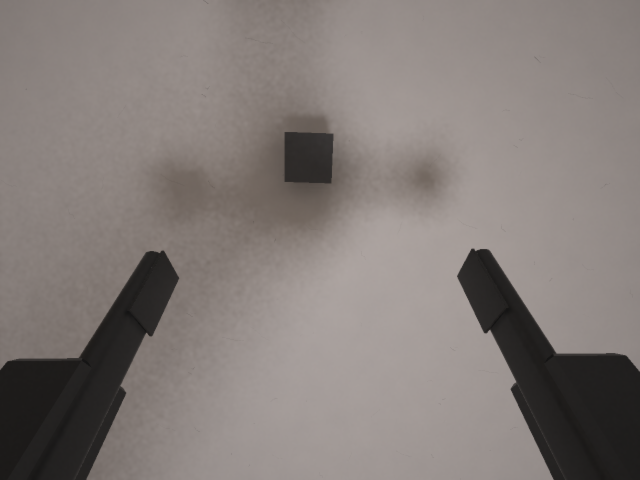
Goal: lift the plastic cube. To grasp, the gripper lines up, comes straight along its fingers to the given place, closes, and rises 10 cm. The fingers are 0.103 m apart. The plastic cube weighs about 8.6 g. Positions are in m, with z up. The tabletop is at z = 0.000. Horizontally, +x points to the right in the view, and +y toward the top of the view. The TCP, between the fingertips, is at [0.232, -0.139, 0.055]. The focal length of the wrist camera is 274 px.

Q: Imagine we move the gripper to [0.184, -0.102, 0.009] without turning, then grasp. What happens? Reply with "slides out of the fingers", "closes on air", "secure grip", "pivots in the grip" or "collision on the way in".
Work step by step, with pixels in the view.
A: Open fingertips: [111, 162] and [323, 161]
Their height above the table: 0.009 m
Way in: a finger hits the plastic cube at [331, 182].
Answer: collision on the way in

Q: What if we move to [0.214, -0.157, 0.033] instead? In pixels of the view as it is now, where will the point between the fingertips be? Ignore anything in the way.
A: [276, 289]

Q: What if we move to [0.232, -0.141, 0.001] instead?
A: [318, 237]
